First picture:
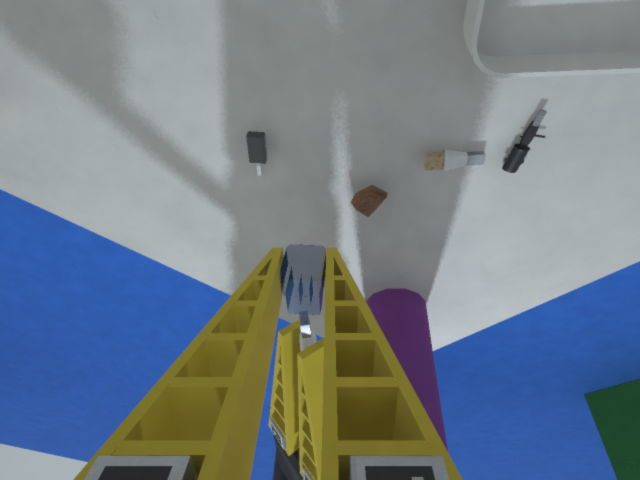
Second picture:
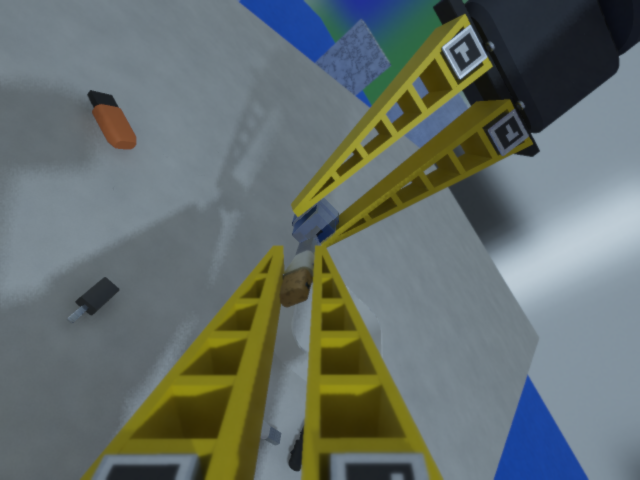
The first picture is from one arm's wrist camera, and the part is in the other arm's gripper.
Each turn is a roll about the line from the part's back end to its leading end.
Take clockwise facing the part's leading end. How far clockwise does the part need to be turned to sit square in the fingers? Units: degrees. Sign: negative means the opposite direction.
-31

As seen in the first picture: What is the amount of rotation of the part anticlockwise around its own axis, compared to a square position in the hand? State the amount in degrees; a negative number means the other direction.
-31

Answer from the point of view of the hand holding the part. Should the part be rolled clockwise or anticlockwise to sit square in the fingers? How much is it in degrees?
Clockwise, 31 deg
